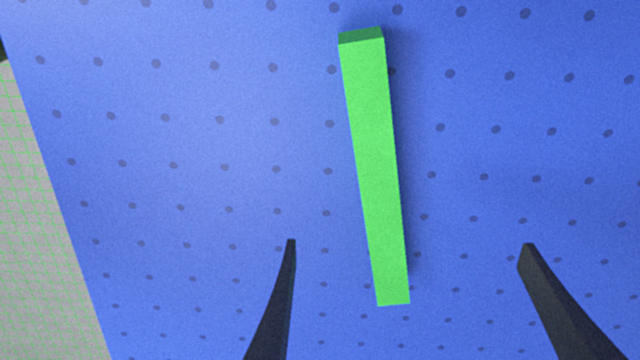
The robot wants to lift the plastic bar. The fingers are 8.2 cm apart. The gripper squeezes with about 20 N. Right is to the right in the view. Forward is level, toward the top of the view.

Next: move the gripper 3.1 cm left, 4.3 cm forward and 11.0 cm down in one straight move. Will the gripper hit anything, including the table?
Yes.

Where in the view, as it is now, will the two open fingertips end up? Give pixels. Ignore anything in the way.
(252, 50) and (407, 51)

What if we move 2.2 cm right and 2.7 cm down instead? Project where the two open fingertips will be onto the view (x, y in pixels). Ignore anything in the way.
(353, 209) and (550, 212)

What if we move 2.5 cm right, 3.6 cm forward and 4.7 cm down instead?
(361, 112) and (560, 113)

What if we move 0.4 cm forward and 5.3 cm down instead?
(304, 170) and (482, 172)
